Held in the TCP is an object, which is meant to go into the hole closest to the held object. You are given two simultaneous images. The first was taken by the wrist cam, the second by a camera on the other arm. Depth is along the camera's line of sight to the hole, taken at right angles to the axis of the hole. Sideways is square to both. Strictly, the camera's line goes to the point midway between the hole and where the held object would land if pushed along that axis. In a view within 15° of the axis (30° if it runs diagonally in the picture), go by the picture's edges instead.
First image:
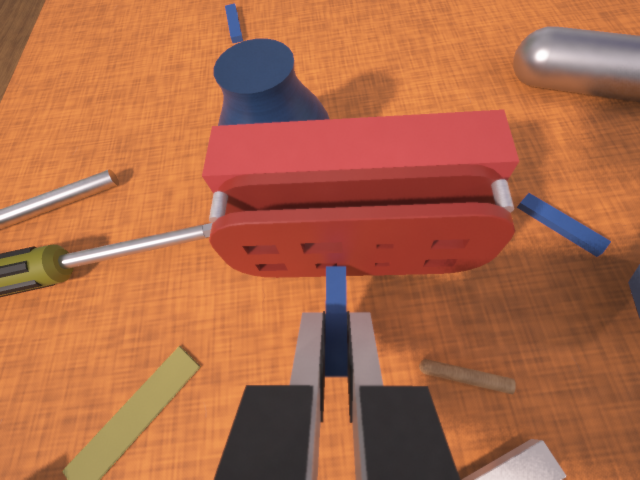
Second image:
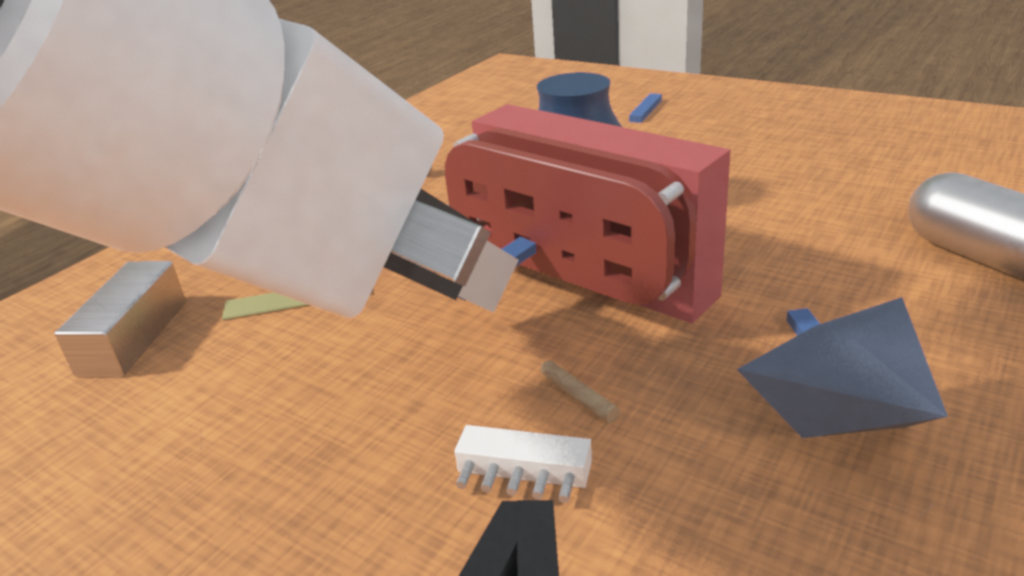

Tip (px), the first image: [336, 268]
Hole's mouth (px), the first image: [326, 266]
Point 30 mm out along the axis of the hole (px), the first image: [325, 339]
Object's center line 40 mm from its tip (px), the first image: [336, 370]
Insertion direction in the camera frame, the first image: [0.01, -0.90, 0.44]
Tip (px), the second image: [528, 244]
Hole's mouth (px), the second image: [522, 240]
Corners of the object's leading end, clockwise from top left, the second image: [520, 236], [535, 243], [536, 252], [520, 246]
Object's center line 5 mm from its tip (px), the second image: [520, 250]
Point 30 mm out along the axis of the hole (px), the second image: [472, 273]
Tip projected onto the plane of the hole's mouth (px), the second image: [530, 243]
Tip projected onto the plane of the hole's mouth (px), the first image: [336, 265]
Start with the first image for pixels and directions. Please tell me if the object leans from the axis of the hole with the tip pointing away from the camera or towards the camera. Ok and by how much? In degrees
0°
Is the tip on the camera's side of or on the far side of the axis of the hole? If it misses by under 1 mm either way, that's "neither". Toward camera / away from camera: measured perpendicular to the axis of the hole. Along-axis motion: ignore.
neither
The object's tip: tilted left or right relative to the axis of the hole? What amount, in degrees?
0°
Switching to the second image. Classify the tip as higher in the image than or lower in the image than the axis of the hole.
Lower
